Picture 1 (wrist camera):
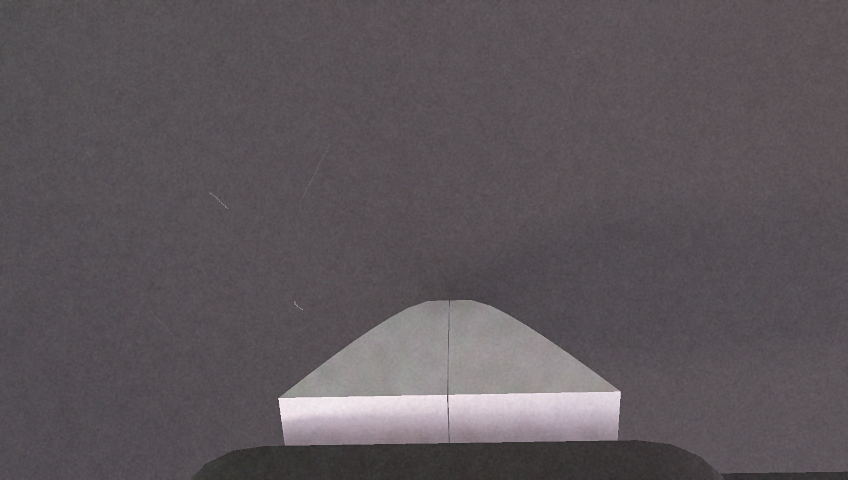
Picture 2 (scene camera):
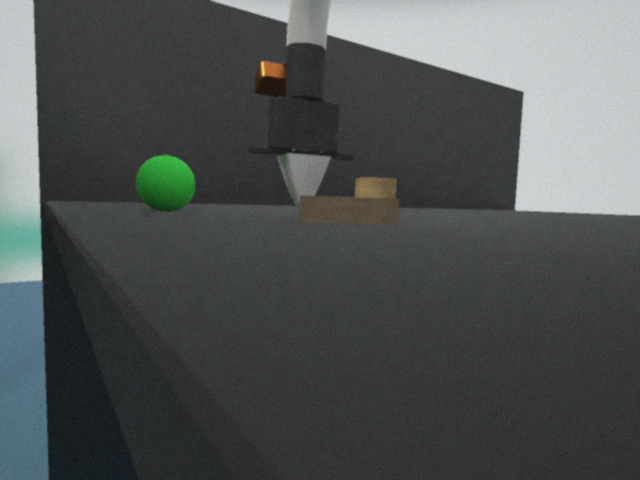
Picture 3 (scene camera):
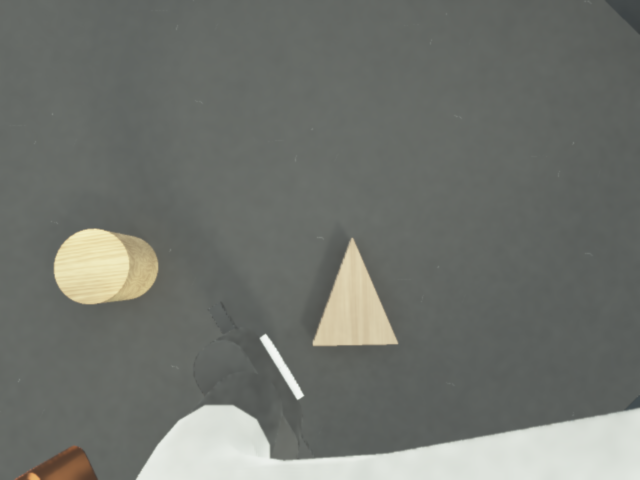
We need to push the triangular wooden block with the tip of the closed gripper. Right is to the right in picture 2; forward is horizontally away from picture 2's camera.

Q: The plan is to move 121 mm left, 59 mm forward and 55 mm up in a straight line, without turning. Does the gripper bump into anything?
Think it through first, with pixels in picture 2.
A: Path of the gripper's tip: (302, 206) to (212, 161)
Height above the table: 13 mm to 67 mm
Nothing is in the way.
Answer: No.
